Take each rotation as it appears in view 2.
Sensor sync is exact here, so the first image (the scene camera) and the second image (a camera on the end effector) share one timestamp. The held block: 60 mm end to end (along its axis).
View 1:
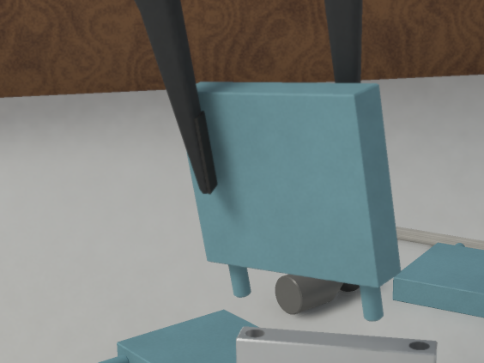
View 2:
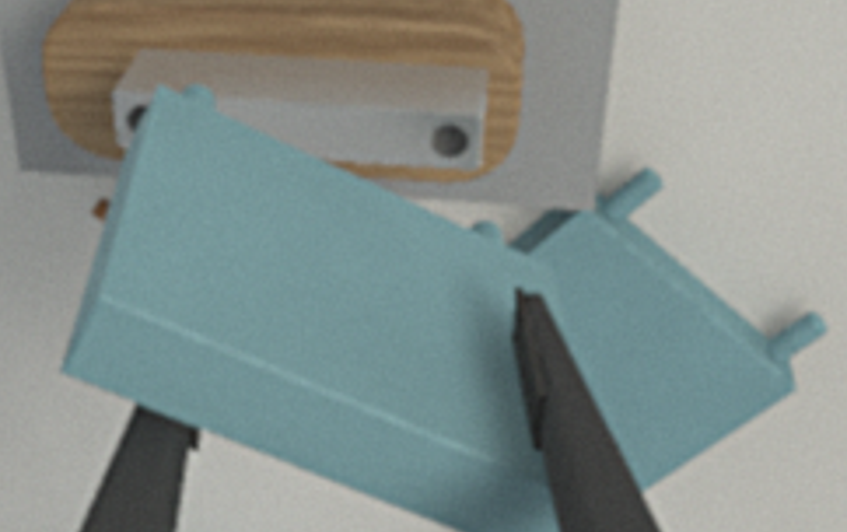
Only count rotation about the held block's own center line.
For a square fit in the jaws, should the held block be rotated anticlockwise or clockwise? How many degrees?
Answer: anticlockwise, 28°
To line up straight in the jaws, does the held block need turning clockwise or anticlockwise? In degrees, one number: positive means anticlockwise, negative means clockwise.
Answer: 28
